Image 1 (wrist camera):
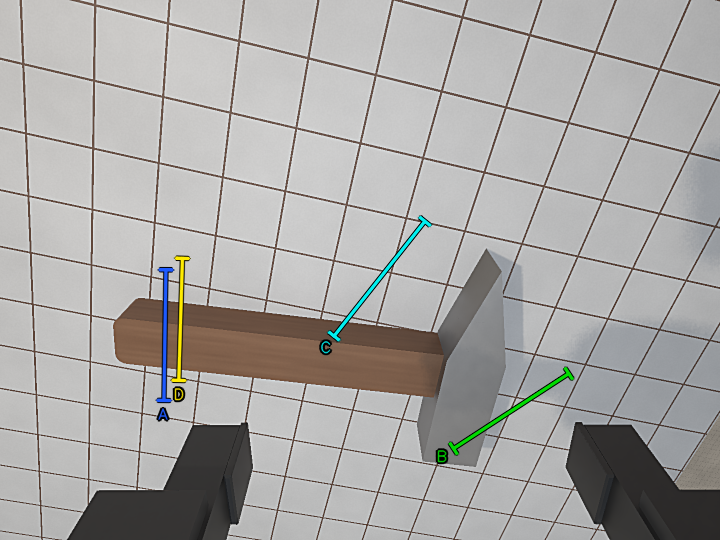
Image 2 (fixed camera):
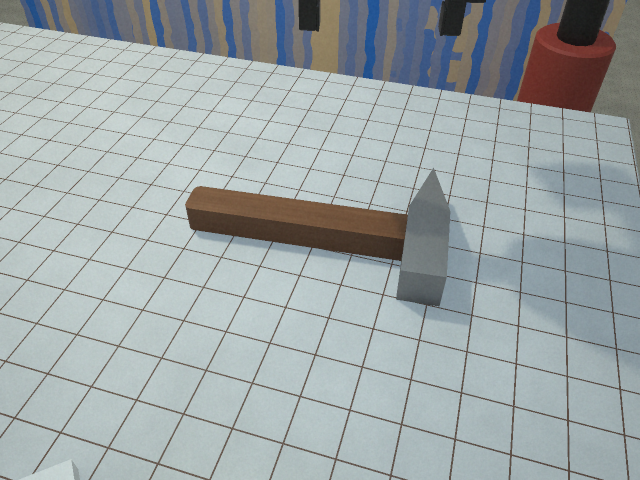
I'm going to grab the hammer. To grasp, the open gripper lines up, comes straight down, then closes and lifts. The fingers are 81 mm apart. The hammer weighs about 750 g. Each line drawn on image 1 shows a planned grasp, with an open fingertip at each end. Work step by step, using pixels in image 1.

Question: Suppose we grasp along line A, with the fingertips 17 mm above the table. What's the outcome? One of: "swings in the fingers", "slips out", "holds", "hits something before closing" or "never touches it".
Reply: Open fingertips: (163, 400) and (165, 269)
Way in: clear.
The fingers overlap it by 6 mm from their tips.
Width at the pads: 27 mm
Once gripped, the pads press on it head-on.
Weight: about 750 g
Center of mass: (447, 375), 153 mm horizontally from the middle of where it's gripped
That's more twist than the pads can resist.
Answer: swings in the fingers
